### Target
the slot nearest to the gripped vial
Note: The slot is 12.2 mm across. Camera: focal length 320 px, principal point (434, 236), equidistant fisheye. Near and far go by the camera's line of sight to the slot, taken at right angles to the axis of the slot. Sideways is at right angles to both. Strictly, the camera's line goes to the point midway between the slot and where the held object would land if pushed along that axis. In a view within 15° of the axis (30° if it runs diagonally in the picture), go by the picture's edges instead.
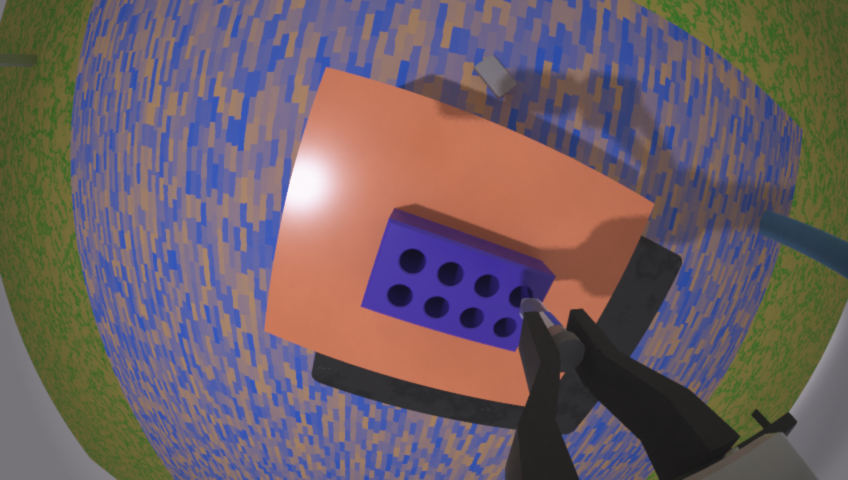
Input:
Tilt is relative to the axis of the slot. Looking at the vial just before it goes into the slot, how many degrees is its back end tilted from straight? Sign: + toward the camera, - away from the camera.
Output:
+2.8°

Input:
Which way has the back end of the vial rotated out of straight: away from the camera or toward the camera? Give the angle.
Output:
Toward the camera, 2.8°

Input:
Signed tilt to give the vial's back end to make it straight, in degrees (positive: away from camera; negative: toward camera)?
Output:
+2.8°

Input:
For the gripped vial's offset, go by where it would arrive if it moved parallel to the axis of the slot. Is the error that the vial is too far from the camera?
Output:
Yes

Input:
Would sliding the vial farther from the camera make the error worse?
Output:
Yes

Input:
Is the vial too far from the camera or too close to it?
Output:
Too far from the camera, by 1.1 mm.

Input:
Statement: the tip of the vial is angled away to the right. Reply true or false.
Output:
false

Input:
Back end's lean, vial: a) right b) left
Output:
a

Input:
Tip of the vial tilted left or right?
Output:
Left
